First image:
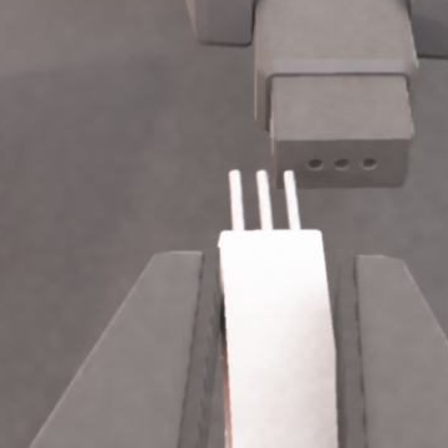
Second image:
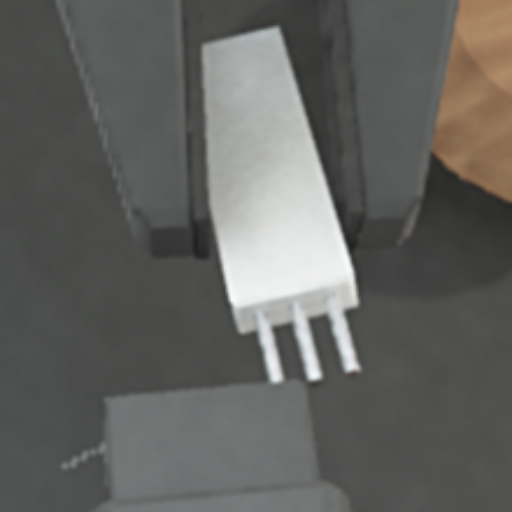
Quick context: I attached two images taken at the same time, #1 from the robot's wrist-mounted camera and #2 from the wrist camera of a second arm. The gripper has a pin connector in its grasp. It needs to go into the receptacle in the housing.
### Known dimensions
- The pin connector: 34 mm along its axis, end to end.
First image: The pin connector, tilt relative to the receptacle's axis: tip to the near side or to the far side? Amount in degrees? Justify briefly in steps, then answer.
If it were straight, the pin connector would be seen about 52° from end-on
It's seen about 59° from end-on
Its back end leans 59 - 52 = 7° to the far side, so its tip points to the near side
So: near side, 7°
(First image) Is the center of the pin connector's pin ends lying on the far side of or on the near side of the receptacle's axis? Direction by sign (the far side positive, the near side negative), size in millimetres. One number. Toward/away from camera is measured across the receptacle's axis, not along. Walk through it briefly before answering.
The first image: tip at (262, 173), receptacle at (342, 164)
The second image: tip at (315, 382), receptacle at (204, 416)
Let g be the gap along the axis, d the offset away from the first image's camera, and s the offset to the right in the first image
s ≈ -7.5 mm
In the first image it looks 0.2 mm out along the axis: 0.78 g + 0.62 d + 0.03 s = 0.2
In the second image it looks 1.4 mm out along the axis: 0.87 g - 0.49 d + 0.05 s = 1.4
Solving: g = 1.4 mm, d = -1.1 mm
So: -1.1
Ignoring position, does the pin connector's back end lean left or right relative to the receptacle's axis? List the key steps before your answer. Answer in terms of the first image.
Tip at (262, 173)
20 mm back along its center line: (281, 393)
If it were straight, that would be at (264, 381)
The difference has a component of 14.9 px right
At about 12.89 px/mm, that's 14.9 / 12.89 = 1.2 mm
Its back end leans asin(1.2 / 20) = 3° that way, so its tip points left
So: right
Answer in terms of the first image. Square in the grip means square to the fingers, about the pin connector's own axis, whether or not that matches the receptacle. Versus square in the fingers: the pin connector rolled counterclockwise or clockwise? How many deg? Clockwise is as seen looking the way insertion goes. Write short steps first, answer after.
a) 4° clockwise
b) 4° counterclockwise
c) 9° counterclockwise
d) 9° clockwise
Across its tip, its midline runs from (230, 173) to (293, 173)
Square in the fingers, that would run from (229, 176) to (294, 171)
So it's rolled about 9° clockwise
So: d
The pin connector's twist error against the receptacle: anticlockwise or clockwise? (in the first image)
The twist error is clockwise.
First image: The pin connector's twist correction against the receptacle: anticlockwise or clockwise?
The twist correction is anticlockwise.
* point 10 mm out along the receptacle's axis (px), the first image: (350, 255)
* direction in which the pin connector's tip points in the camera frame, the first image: [-0.12, -0.74, 0.66]
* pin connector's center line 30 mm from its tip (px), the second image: (239, 87)
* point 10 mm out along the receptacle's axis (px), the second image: (191, 290)
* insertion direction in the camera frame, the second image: [0.10, 0.75, -0.65]
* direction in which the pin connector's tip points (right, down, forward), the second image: [0.17, 0.66, -0.73]
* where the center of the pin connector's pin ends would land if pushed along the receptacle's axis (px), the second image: (318, 401)
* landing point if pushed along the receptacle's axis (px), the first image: (262, 161)
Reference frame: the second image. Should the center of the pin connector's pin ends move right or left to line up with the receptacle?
left
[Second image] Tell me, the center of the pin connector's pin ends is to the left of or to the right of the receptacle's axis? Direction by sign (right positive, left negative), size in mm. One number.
7.6
